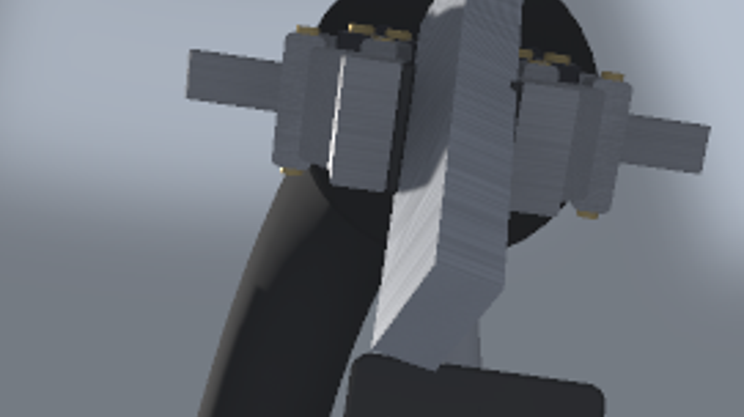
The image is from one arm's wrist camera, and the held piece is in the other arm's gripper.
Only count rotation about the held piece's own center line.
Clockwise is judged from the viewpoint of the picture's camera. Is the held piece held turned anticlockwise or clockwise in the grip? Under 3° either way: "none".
clockwise

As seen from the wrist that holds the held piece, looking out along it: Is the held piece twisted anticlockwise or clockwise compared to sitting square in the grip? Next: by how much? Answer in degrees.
18° anticlockwise
